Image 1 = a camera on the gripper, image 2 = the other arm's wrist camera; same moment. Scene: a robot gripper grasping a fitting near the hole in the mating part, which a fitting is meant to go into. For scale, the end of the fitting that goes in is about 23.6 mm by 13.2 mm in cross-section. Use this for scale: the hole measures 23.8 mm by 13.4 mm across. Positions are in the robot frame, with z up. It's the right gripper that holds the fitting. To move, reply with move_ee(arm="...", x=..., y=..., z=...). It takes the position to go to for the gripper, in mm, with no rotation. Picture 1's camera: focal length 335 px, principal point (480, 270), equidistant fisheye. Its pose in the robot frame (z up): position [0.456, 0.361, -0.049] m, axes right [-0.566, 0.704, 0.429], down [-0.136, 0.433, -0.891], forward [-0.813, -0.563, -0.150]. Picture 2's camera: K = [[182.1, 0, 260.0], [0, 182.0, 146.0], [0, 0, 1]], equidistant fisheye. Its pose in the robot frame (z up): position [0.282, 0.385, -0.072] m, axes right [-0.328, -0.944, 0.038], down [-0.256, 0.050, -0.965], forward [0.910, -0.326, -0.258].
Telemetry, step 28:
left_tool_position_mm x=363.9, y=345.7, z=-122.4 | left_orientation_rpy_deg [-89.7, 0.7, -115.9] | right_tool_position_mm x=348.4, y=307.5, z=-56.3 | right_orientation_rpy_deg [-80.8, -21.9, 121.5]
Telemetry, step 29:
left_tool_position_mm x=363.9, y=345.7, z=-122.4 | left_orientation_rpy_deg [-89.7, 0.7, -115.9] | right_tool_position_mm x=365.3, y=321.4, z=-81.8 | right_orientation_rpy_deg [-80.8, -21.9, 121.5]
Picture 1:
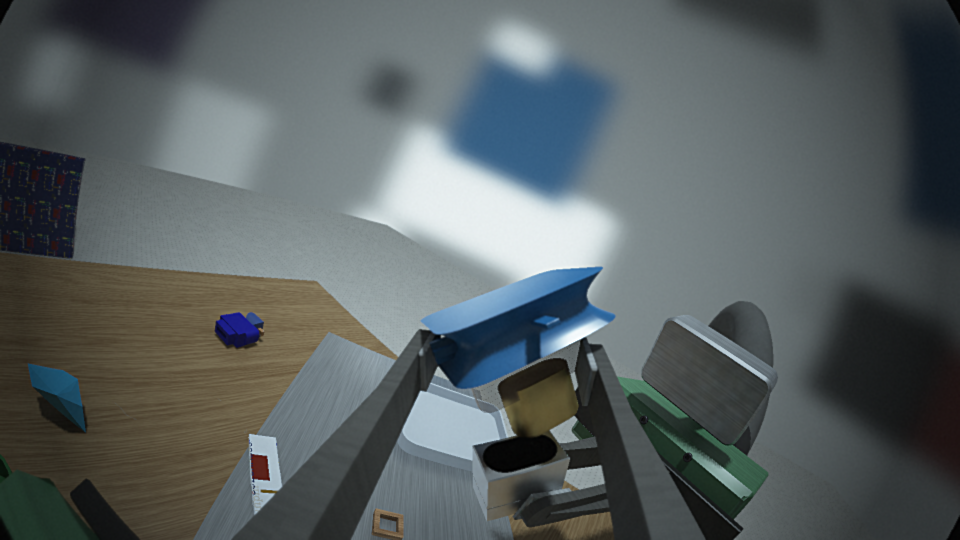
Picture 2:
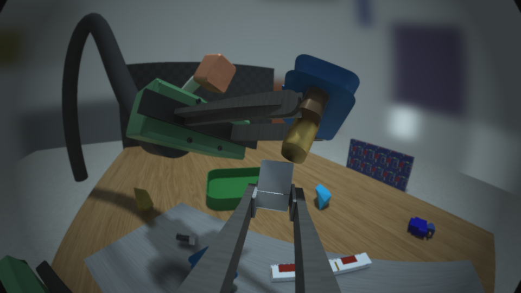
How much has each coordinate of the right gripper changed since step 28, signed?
x=16.9, y=13.9, z=-25.5

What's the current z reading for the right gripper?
-81.8 mm
